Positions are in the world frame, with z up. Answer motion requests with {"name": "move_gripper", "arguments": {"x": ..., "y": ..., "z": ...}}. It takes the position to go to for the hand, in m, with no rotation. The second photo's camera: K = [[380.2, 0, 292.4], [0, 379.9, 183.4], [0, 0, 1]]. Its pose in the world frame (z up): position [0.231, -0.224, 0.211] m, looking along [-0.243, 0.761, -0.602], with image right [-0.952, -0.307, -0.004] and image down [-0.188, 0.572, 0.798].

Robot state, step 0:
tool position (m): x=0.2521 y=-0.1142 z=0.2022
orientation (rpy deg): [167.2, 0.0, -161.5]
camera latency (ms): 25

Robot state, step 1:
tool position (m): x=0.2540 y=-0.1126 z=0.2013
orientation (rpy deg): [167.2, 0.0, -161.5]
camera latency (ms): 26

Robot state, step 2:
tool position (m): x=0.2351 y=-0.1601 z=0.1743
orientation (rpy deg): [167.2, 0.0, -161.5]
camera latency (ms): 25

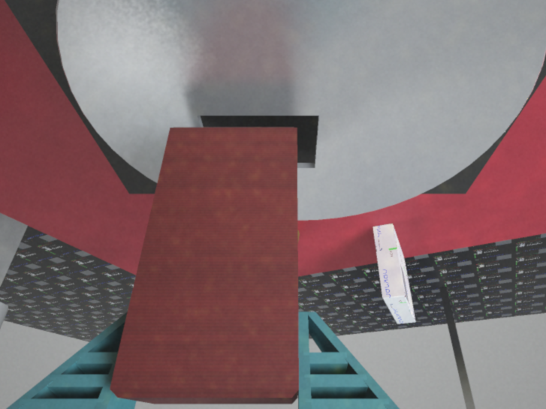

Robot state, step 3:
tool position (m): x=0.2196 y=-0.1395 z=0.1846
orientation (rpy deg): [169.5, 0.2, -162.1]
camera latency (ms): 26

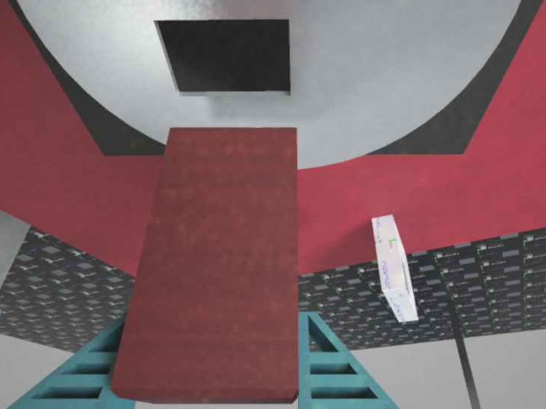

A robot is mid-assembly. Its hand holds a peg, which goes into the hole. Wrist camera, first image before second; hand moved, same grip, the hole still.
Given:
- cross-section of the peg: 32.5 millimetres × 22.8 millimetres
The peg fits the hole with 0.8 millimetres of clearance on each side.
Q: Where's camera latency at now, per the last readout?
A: 26 ms

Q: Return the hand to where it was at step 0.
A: {"name": "move_gripper", "arguments": {"x": 0.2521, "y": -0.1142, "z": 0.2022}}
